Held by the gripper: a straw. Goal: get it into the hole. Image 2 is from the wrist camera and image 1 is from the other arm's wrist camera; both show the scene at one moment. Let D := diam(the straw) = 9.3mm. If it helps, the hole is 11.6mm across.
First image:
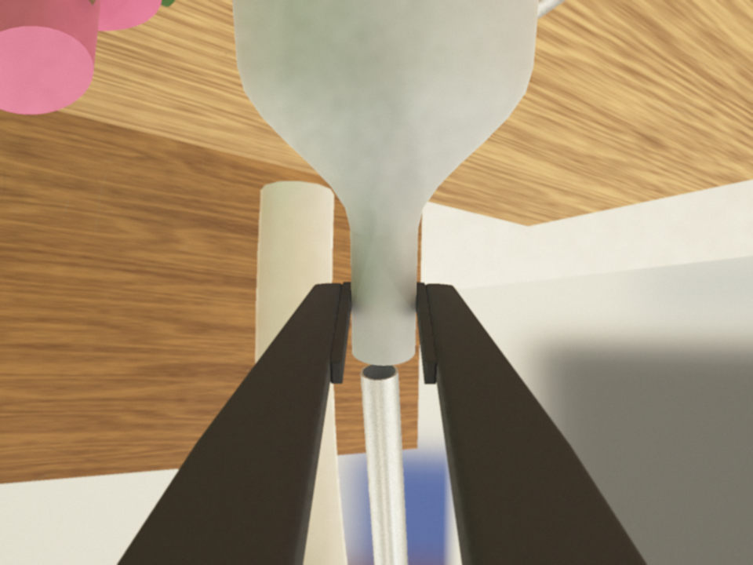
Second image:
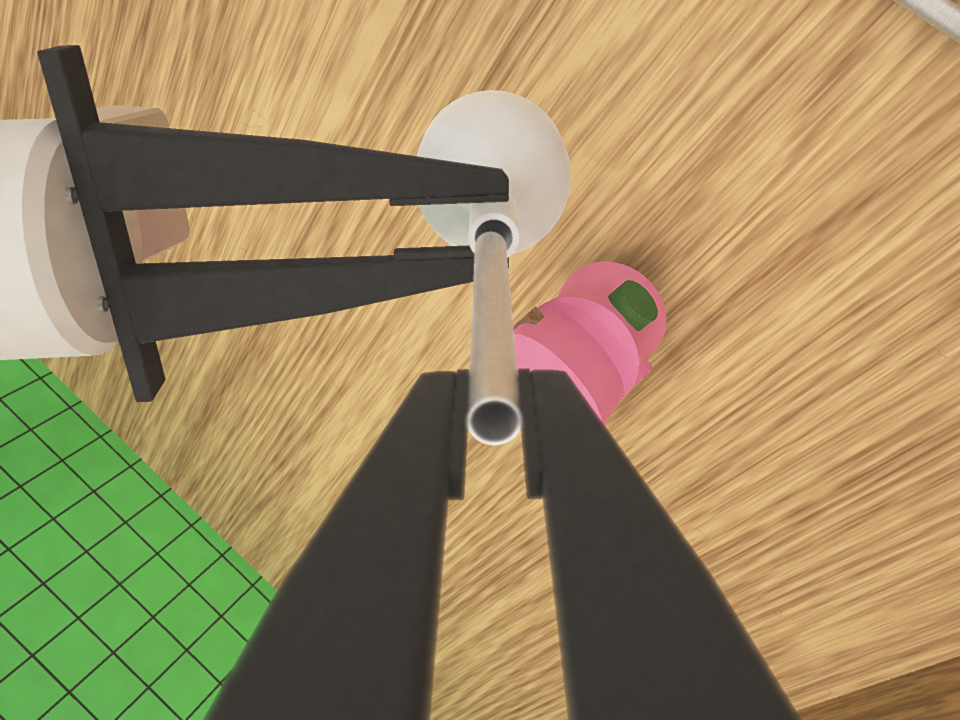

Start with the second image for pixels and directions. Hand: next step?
Tilt the straw's back end 3 degrees further from the camera, pivoting on its tip. Move the straw 0.10 cm to the right and 0.10 cm nearer to the camera. Then guide it straight in.
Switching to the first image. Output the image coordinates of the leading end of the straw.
(379, 371)
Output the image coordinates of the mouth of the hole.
(383, 350)
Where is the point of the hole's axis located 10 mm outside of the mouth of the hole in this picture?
(383, 386)
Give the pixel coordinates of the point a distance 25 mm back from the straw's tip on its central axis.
(384, 456)
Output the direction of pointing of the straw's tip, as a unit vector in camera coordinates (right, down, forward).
[-0.05, -0.94, -0.33]
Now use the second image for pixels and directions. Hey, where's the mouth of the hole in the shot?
(493, 237)
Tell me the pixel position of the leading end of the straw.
(490, 246)
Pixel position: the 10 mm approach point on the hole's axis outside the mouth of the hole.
(493, 249)
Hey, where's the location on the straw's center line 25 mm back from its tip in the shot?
(491, 273)
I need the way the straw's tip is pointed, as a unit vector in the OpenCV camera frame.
[0.00, -0.42, 0.91]
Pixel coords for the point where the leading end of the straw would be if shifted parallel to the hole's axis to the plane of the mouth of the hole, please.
(490, 241)
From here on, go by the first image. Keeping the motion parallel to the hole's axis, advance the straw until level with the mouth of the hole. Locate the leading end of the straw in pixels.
(379, 352)
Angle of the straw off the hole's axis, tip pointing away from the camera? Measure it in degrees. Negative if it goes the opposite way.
0
